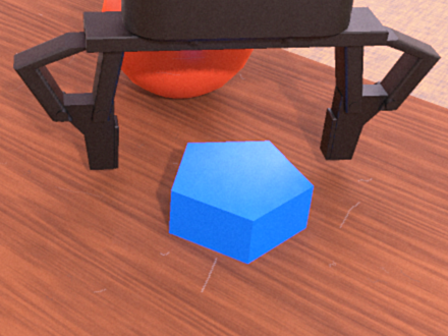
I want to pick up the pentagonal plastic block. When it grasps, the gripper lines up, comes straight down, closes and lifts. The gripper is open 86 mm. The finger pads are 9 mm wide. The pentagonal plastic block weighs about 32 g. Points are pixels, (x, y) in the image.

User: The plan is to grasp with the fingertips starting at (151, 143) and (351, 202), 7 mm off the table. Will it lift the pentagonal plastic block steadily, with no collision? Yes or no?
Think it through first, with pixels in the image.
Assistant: Way in: clear.
The fingers overlap it by 13 mm from their tips.
They meet a corner or a slope.
That's too steep for friction to hold.
Answer: No
